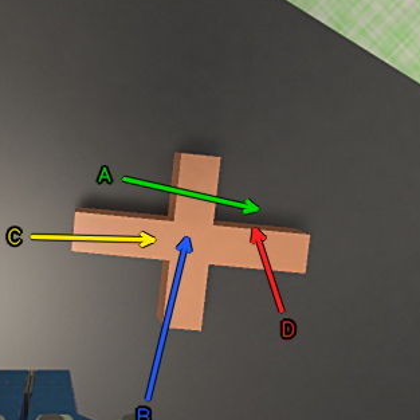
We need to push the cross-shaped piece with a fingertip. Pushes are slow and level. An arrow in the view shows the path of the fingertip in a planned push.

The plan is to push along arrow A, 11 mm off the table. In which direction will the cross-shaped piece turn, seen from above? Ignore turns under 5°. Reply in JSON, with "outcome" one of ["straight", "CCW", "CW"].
{"outcome": "CW"}
